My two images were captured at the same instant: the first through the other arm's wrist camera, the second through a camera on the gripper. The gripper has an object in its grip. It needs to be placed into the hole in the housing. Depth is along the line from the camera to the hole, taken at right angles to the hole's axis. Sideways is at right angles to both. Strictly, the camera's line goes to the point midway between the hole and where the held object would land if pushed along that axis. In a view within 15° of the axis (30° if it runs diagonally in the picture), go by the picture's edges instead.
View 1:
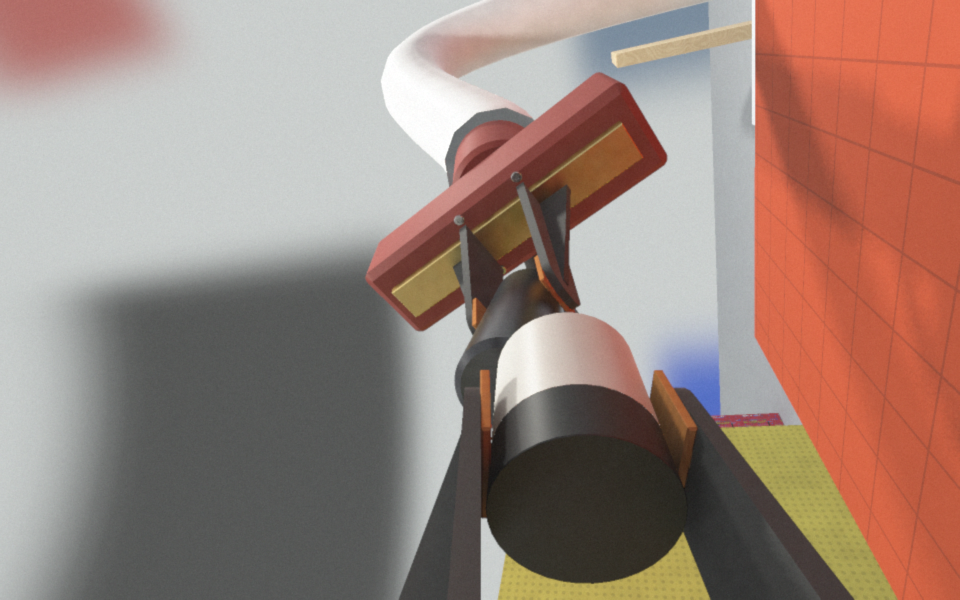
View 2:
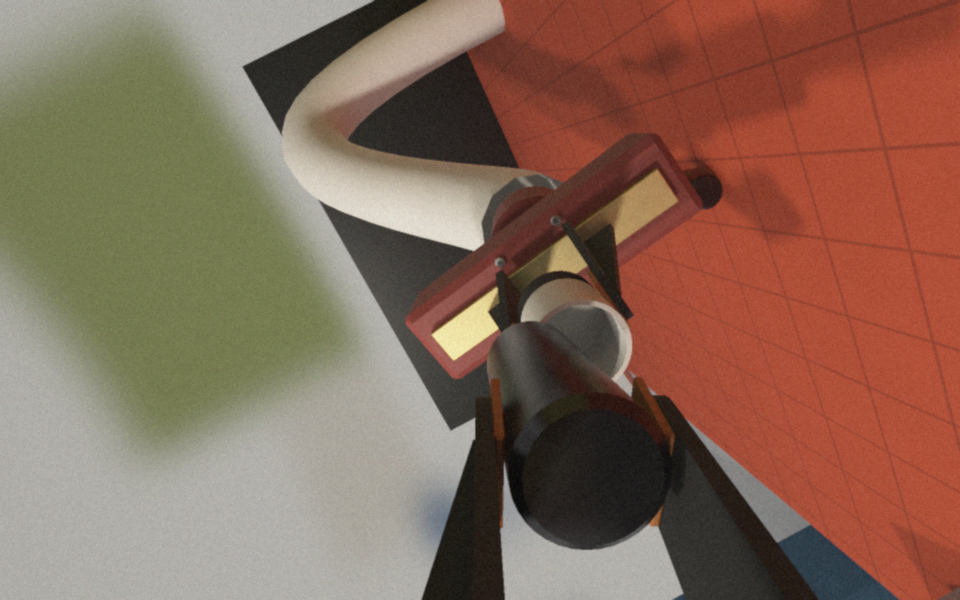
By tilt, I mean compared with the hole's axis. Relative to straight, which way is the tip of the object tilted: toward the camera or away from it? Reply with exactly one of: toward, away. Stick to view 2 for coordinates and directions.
away

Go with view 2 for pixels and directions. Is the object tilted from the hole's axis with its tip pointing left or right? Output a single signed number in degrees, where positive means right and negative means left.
-4

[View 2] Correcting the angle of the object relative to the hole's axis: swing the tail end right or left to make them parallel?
Left

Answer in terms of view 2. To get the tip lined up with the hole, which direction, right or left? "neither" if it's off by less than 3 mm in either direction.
Right

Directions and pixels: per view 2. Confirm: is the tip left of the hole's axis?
Yes

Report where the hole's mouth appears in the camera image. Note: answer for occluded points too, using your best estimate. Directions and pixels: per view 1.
(565, 373)

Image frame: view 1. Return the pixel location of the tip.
(503, 388)

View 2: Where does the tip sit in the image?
(530, 363)

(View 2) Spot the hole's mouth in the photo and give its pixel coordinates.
(581, 349)

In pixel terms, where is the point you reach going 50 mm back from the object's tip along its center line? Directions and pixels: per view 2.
(562, 422)

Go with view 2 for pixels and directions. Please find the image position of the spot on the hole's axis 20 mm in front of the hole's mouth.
(597, 376)

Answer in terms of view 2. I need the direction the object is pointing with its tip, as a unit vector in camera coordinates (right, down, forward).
[-0.03, -0.11, 0.99]

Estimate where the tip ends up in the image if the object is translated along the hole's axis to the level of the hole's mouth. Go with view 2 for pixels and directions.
(528, 357)

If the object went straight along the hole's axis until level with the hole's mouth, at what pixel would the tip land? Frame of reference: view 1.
(503, 400)
